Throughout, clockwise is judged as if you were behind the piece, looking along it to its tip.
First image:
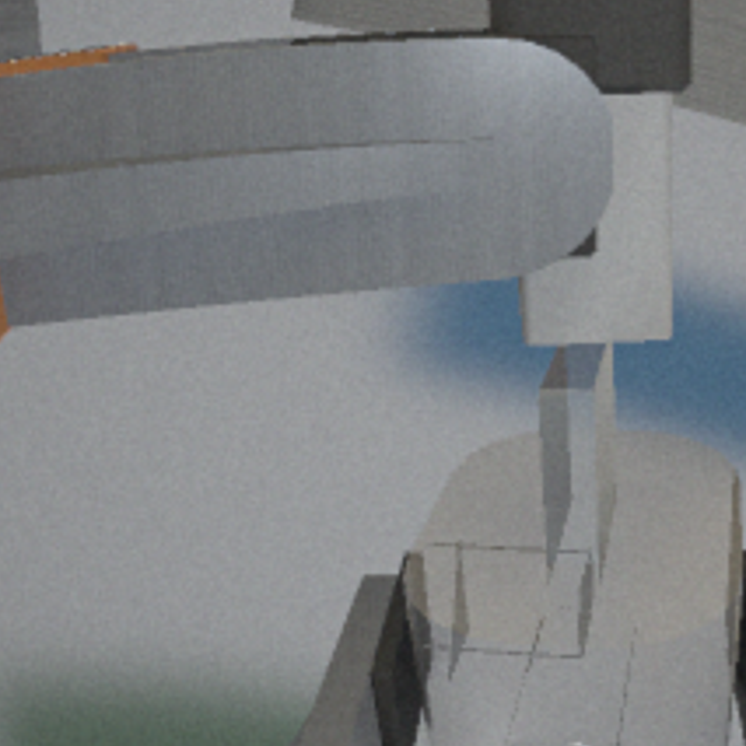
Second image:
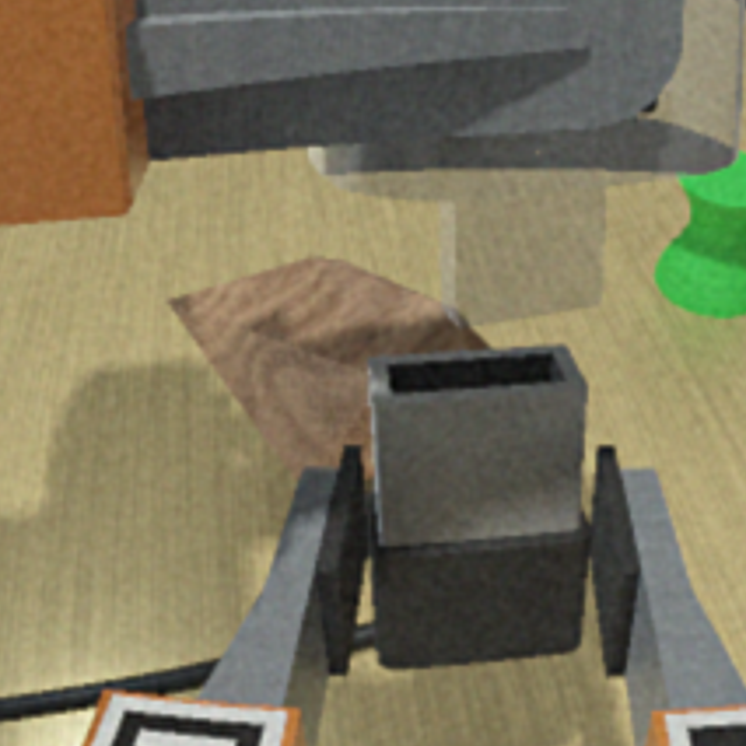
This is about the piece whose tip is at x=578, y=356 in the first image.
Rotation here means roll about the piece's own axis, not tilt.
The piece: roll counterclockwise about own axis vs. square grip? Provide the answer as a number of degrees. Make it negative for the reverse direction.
8

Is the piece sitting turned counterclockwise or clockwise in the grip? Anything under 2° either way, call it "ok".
Counterclockwise
